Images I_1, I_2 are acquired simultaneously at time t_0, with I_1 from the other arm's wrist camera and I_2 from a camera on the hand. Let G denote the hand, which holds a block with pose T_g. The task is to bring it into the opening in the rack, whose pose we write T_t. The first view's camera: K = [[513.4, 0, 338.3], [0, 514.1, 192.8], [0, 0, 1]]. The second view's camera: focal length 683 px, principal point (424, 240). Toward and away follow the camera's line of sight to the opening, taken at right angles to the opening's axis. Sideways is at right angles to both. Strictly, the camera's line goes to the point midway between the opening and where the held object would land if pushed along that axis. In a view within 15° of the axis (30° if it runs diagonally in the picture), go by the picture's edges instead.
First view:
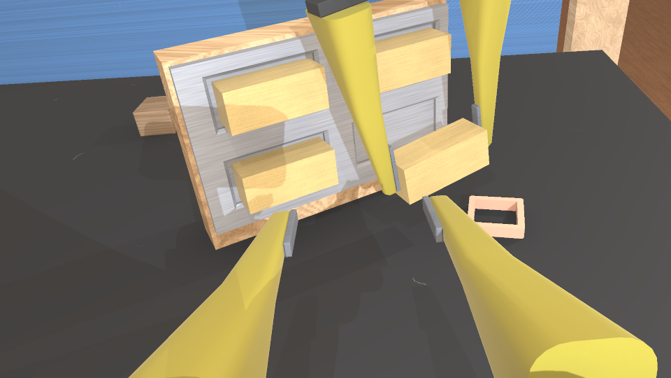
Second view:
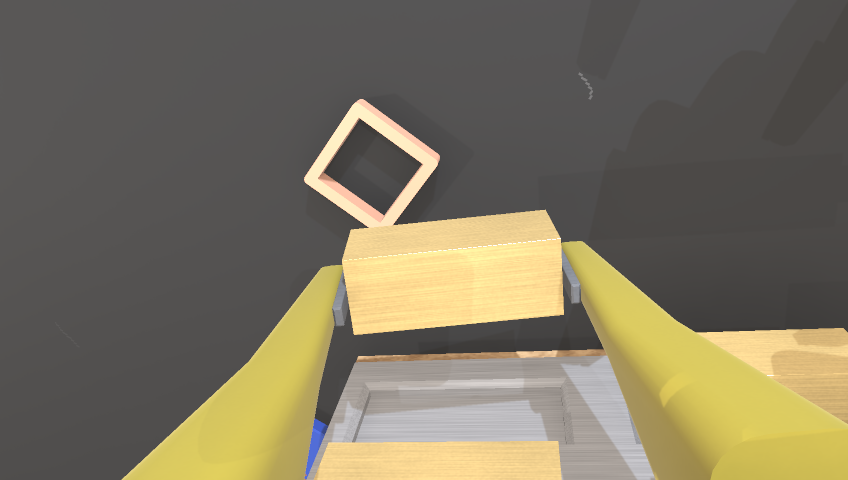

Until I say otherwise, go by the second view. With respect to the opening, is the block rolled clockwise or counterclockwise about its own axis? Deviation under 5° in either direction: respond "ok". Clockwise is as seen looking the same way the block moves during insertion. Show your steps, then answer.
Across its leading end, its midline runs from (357, 315) to (555, 295)
Matched to the opening, that would run from (359, 309) to (557, 301)
So it's rolled about 7° counterclockwise
So: counterclockwise
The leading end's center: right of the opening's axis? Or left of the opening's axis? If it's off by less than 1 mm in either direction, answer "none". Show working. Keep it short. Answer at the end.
Leading end at (456, 305), opening at (459, 410)
Gap along the axis ≈ 34.4 mm
Pushed straight in, it lands at (466, 410)
Its miss has a component of 7.9 px right
Scale that way ≈ 3.4 px/mm
Offset = 7.9 / 3.4 = 2.3 mm
So: right
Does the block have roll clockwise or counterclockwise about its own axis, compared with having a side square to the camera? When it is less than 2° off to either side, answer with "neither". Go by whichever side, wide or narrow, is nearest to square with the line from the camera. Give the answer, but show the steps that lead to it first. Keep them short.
Across its leading end, its midline runs from (357, 315) to (555, 295)
Square to the camera, that would run from (357, 315) to (555, 295)
So it's rolled about 0°
So: neither
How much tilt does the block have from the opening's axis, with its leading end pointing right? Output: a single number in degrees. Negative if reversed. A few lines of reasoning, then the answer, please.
Leading end at (456, 305)
20 mm back along its center line: (449, 238)
If it were straight, that would be at (449, 238)
The difference has a component of 0.0 px right
At about 3.77 px/mm, that's 0.0 / 3.77 = 0.0 mm
Its back end leans asin(0.0 / 20) = 0° that way
So: 0
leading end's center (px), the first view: (426, 152)
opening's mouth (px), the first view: (398, 132)
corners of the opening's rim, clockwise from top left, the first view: (354, 124), (437, 99), (437, 138), (358, 165)
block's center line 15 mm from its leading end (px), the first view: (441, 162)
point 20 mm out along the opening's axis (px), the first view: (416, 143)
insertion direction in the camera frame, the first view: [-0.44, -0.43, 0.79]
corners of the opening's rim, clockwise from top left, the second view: (369, 385), (560, 381), (566, 439), (349, 441)
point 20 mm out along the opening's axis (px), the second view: (452, 351)
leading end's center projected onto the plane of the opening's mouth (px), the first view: (395, 132)
